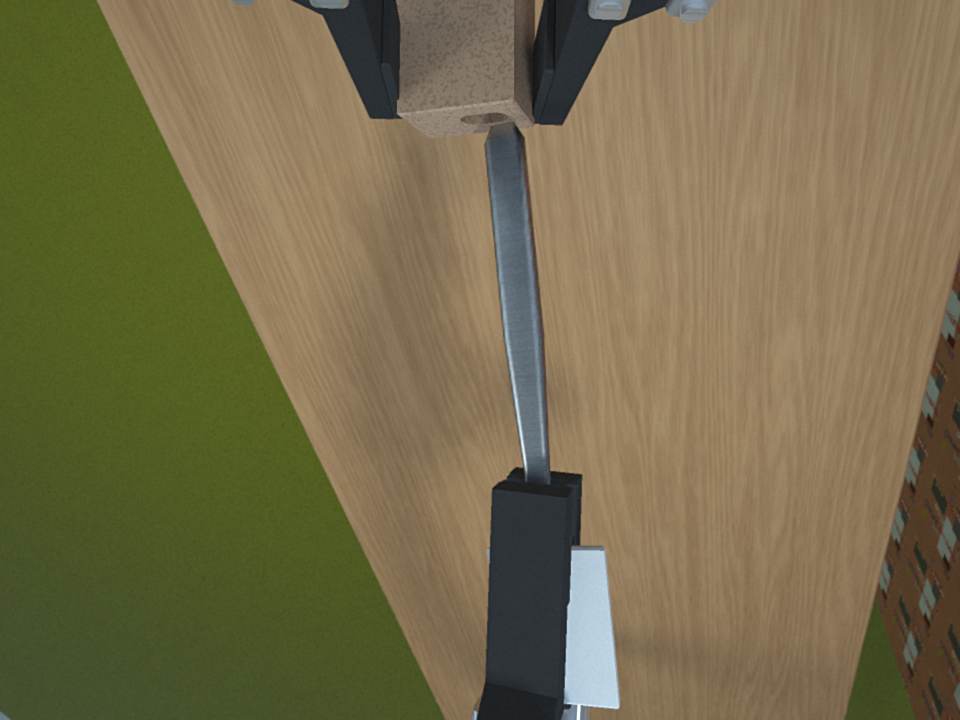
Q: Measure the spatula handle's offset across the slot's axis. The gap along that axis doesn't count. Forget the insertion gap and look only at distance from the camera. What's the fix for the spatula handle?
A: Move it away from the camera.

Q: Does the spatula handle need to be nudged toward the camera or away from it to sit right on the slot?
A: Away from it

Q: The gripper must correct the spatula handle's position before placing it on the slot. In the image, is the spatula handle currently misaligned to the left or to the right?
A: To the right

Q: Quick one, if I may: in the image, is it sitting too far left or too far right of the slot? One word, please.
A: right

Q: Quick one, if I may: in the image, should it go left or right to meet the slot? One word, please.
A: left

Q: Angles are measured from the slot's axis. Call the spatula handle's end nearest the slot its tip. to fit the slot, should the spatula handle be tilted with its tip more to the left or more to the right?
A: right

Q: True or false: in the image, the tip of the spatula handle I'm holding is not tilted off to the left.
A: False
